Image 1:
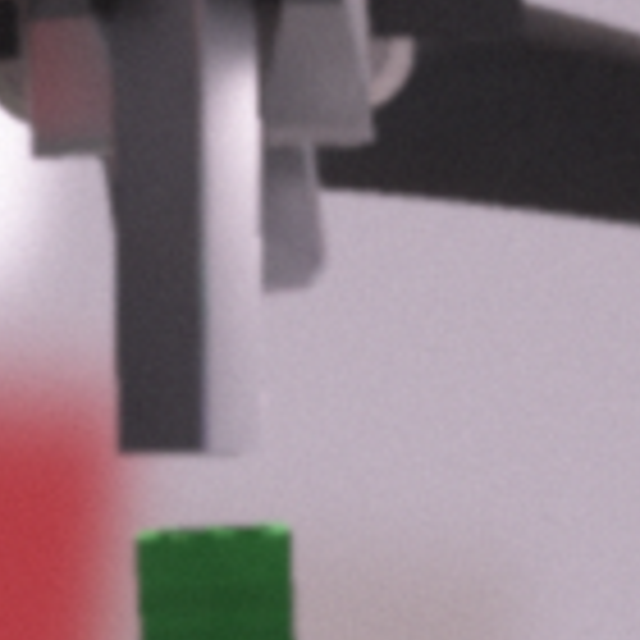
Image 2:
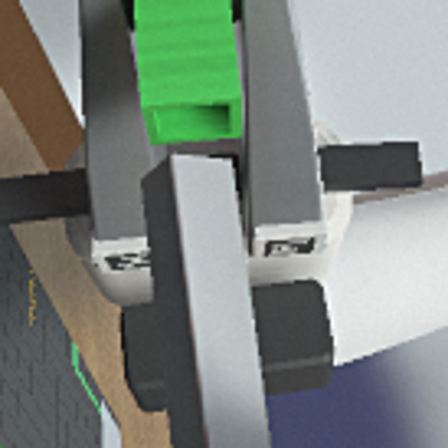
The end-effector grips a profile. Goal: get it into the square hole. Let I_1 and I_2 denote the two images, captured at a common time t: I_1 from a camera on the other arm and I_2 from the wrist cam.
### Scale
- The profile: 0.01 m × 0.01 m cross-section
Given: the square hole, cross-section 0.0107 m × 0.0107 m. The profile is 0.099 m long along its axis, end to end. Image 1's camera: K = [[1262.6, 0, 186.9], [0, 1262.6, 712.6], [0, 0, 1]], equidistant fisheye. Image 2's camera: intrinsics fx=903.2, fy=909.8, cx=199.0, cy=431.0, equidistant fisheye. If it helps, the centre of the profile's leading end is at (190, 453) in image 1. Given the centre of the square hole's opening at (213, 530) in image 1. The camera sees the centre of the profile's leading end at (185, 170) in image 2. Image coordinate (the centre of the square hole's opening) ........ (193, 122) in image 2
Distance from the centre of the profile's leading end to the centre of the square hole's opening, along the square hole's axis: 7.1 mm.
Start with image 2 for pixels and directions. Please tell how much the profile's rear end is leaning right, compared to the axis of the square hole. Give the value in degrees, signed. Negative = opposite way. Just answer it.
2

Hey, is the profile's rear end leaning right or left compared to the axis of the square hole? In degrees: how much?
2° right

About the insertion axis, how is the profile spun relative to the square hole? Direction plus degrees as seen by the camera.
CW 32°

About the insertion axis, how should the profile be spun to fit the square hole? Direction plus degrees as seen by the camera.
CCW 32°

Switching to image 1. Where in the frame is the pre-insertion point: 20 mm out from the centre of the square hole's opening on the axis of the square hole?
(201, 314)

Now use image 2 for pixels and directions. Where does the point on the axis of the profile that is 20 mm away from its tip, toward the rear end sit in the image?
(203, 307)

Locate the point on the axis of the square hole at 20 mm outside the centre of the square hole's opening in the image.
(205, 255)

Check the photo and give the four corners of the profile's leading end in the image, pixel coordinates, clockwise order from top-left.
(138, 181), (170, 153), (234, 160), (199, 186)

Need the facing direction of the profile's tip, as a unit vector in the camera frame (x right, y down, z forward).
[-0.12, -0.99, 0.10]

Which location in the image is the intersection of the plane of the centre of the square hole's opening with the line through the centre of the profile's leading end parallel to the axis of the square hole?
(181, 125)

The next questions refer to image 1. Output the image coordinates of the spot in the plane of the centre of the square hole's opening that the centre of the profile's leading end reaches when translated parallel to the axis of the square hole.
(194, 531)
